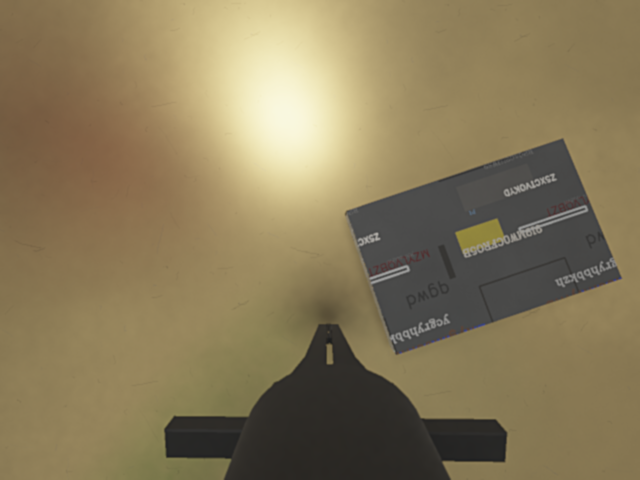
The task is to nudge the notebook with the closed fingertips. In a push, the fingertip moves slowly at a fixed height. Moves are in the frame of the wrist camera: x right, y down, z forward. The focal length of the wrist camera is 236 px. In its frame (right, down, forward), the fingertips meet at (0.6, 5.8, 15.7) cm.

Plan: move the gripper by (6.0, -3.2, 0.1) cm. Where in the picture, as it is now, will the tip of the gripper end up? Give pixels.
(417, 278)

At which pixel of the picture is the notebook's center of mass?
(475, 244)

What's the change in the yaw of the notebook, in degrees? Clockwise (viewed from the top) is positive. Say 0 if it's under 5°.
0
